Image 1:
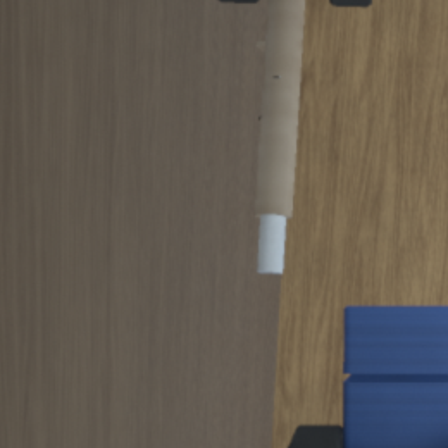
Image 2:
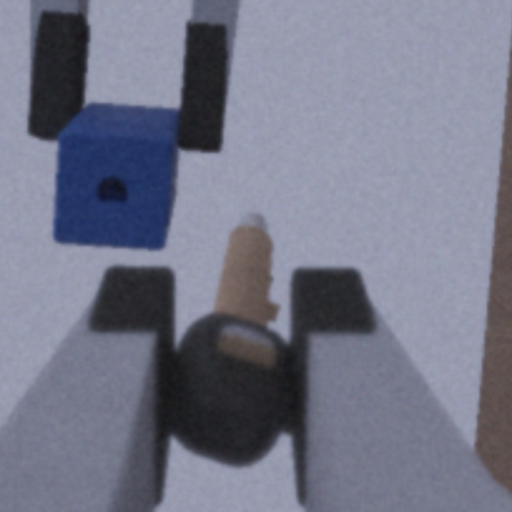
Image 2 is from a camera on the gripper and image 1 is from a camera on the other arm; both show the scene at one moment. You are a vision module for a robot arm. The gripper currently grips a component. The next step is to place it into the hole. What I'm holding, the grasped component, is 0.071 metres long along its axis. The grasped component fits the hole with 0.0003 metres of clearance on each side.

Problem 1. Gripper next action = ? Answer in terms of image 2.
Tilt the component's tail end 3 deg to the right, pivoting on its leading end. Roll it 14 deg anticlockwise, as seen from its tail end. Shift the component 20 mm to the left and 4 mm toward the top of the picture. Then push it straight in.
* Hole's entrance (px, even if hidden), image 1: (400, 308)
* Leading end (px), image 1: (269, 272)
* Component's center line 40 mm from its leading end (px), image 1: (285, 14)
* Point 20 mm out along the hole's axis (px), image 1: (400, 175)
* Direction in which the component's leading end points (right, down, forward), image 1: [-0.05, 1.00, -0.05]
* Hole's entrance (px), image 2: (112, 192)
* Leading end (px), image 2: (253, 226)
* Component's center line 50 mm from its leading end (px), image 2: (235, 347)
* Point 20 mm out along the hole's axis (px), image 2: (97, 224)
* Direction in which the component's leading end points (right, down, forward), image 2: [0.03, -0.16, 0.99]
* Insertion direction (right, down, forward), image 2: [-0.03, -0.15, 0.99]
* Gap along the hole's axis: 6 mm
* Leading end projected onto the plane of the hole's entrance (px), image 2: (252, 217)
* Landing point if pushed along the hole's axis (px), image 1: (269, 309)
